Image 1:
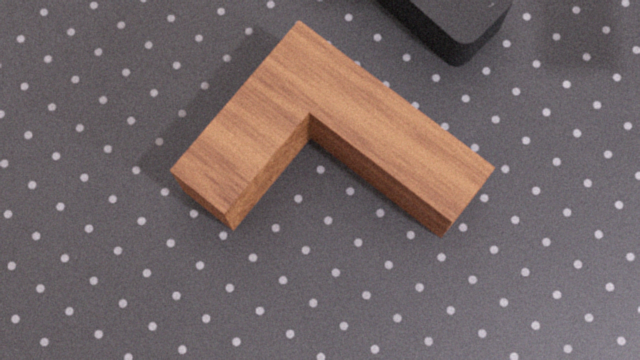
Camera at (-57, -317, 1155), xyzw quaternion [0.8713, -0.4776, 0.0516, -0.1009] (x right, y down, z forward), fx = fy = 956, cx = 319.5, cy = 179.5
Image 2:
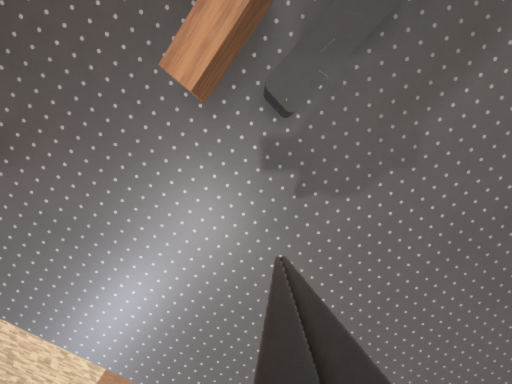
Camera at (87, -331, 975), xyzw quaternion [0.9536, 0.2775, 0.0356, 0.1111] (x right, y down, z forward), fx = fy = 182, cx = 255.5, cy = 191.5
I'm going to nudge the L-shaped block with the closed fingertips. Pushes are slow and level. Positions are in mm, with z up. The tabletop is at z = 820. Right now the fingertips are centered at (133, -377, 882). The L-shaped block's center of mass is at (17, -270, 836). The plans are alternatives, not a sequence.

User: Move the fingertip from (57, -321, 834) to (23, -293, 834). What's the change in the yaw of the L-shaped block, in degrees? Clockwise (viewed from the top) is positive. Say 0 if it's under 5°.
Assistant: 23

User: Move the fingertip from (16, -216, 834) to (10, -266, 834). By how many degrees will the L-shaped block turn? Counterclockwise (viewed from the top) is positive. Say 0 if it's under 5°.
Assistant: 13

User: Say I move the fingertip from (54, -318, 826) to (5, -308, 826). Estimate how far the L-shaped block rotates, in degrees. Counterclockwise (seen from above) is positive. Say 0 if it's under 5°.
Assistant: -36

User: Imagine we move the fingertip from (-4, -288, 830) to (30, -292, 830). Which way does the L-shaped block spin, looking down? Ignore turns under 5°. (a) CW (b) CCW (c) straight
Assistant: b

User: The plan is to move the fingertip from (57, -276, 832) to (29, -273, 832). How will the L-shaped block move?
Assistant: It slides along with almost no turn.

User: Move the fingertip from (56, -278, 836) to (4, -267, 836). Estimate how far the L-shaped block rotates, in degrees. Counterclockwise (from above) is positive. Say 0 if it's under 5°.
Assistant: 0

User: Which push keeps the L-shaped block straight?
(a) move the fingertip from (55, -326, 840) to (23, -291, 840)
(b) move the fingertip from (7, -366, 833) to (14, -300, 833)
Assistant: (b)

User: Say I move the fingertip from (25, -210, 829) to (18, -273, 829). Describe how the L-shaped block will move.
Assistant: It slides along with almost no turn.

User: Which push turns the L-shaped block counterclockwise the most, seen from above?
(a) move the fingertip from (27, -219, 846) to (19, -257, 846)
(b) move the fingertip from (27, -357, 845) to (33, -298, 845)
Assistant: (b)

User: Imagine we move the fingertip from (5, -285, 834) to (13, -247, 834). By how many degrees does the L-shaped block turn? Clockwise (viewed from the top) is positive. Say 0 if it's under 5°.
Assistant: 15

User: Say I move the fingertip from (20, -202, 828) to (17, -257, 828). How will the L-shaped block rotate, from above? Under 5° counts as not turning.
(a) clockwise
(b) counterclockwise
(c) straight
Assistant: c
